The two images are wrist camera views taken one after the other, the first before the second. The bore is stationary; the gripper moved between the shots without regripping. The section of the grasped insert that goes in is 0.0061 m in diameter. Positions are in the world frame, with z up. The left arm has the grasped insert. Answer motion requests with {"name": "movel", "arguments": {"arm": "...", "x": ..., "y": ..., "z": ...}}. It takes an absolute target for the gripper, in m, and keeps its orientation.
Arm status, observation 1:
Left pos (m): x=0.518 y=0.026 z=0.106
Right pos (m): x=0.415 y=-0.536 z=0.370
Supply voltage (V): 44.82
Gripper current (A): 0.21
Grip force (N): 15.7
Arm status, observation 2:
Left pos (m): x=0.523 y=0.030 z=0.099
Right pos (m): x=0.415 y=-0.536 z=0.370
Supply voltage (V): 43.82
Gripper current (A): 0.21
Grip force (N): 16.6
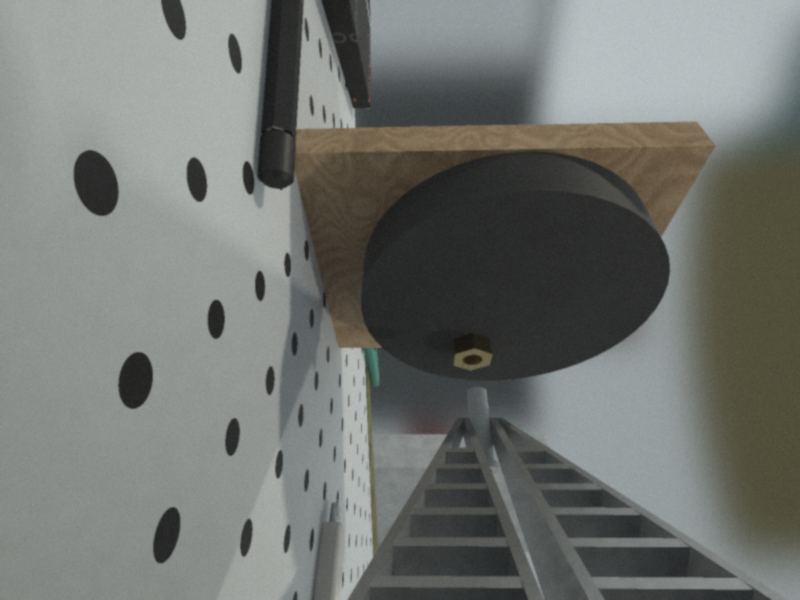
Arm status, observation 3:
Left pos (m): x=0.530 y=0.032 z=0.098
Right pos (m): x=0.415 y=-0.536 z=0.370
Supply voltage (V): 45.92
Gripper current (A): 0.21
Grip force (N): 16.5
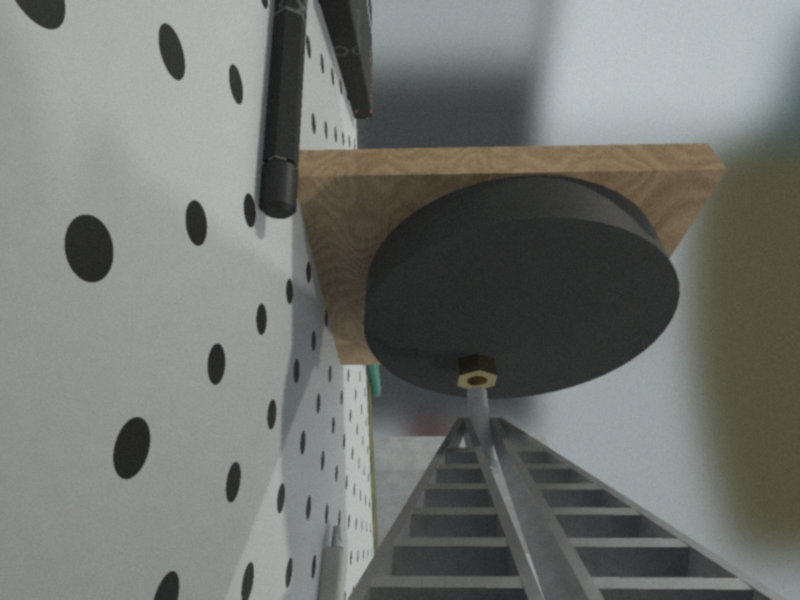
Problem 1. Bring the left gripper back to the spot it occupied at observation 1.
{"name": "movel", "arguments": {"arm": "left", "x": 0.518, "y": 0.026, "z": 0.106}}
